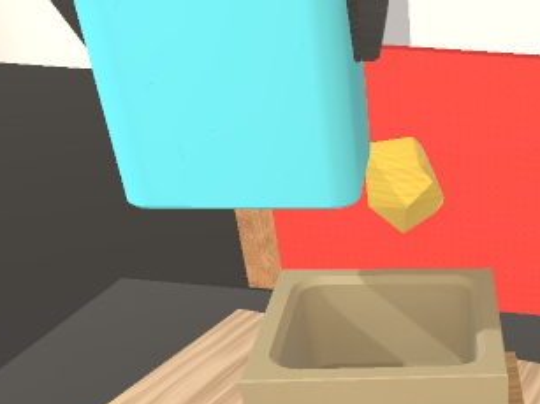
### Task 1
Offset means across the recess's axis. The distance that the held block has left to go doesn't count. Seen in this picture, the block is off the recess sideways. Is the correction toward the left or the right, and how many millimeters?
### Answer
Toward the right, 26.2 mm
